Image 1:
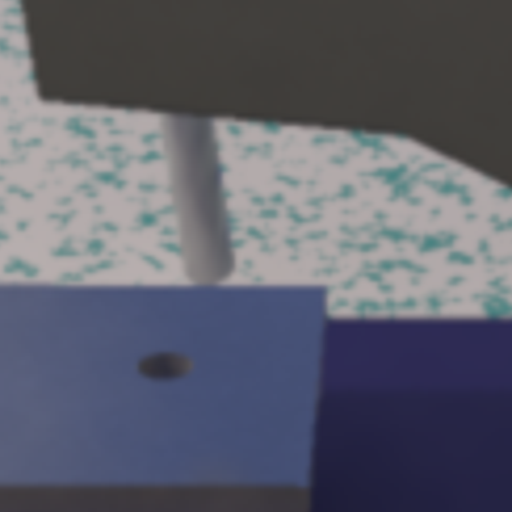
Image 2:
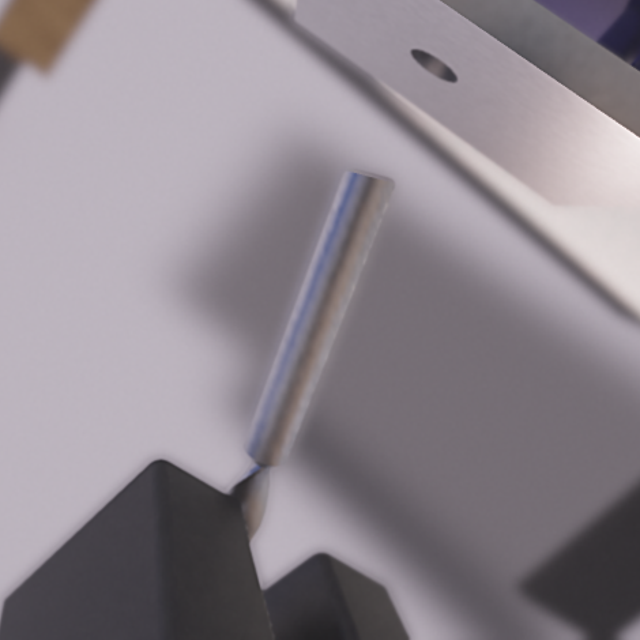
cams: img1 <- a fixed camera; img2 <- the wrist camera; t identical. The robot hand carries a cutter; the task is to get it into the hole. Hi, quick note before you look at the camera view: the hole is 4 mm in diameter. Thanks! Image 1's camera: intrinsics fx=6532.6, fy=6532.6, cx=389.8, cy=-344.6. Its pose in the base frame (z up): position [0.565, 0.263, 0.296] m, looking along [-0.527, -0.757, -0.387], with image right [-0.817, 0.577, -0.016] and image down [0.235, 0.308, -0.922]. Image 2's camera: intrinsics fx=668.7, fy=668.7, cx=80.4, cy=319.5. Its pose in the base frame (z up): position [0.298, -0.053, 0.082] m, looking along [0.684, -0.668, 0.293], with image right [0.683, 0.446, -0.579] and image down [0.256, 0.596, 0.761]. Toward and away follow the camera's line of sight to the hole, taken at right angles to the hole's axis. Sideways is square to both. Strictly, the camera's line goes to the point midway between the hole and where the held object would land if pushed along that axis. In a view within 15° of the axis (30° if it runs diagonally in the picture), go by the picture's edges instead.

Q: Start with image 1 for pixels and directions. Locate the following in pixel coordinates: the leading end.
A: [209, 268]

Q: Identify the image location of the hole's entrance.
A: [165, 366]

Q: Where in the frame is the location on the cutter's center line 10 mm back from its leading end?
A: [195, 174]

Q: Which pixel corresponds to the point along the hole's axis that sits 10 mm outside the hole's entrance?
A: [160, 242]

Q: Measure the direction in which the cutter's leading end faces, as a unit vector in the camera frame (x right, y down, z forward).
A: [0.08, 0.72, 0.68]

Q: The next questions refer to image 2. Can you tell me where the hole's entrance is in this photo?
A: [433, 65]

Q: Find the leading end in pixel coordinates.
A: [372, 172]

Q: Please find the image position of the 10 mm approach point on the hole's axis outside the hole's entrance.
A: [338, 179]

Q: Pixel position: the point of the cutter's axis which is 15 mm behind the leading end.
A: [299, 362]

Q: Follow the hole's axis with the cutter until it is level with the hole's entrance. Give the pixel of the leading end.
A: [462, 66]

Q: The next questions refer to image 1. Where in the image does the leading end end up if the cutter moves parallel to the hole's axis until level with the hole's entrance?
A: [212, 375]

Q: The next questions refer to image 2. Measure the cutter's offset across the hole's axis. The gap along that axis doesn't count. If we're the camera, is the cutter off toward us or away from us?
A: toward us

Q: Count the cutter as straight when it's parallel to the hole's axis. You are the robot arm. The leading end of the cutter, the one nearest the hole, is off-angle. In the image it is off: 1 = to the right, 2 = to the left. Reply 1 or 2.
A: 2

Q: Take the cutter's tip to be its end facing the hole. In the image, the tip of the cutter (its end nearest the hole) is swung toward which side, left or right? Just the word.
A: left

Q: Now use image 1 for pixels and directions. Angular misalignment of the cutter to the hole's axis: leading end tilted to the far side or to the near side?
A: Far side

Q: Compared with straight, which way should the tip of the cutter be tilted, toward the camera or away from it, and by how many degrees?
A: Toward the camera, 20°

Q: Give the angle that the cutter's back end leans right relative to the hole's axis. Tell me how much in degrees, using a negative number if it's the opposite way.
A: -5

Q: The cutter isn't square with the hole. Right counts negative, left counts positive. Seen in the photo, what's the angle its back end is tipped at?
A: 5°
